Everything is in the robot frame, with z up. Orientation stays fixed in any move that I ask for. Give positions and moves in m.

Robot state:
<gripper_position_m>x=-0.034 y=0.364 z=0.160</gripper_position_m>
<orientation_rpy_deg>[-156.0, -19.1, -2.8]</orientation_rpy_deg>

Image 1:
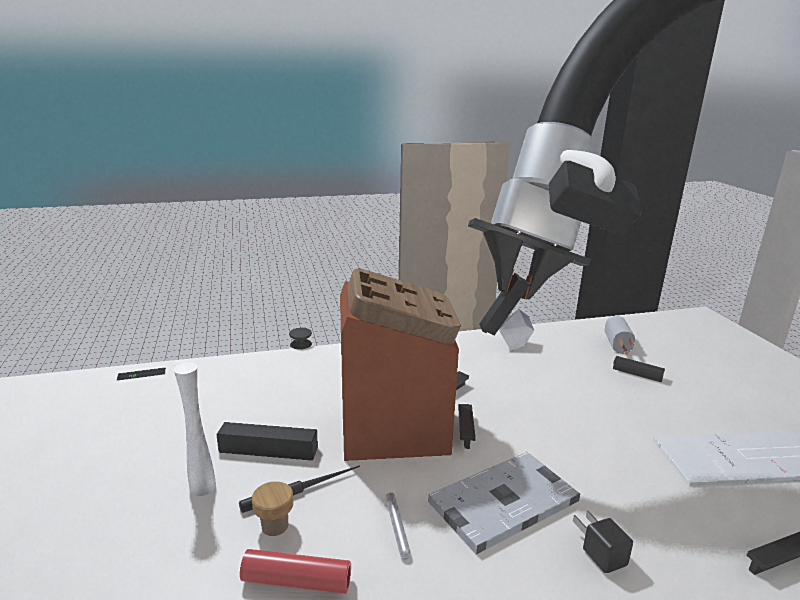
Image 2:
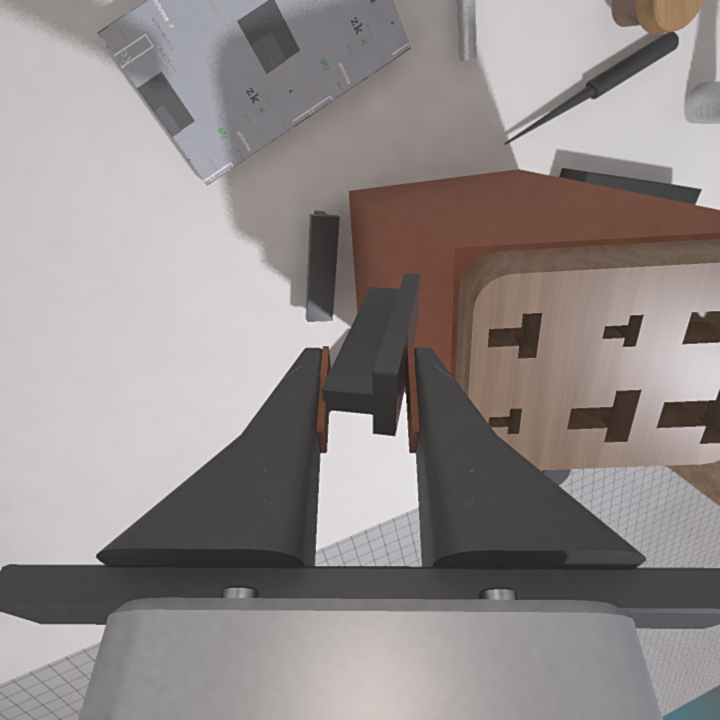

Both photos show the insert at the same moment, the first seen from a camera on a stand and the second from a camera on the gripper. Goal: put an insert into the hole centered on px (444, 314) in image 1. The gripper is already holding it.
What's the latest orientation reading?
[-156.0, -19.1, -2.8]
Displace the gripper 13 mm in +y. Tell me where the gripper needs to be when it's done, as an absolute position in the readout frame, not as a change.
x=-0.034 y=0.377 z=0.160
